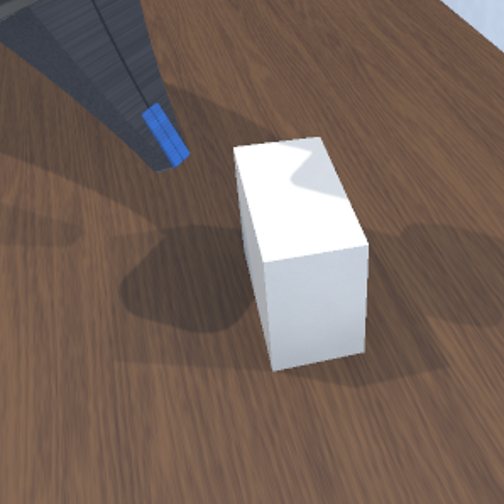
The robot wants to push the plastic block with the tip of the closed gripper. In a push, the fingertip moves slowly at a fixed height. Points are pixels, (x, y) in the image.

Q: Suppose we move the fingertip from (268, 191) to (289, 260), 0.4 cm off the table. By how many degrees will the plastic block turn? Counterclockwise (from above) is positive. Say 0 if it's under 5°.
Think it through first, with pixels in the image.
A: In the image, it goes mostly down.
The center of mass is at (297, 248). Projected to the push's height, it's at (299, 290).
The push's line passes through the center of mass.
Pushing down, through the center of mass, slides it with almost no turn.
Answer: 0
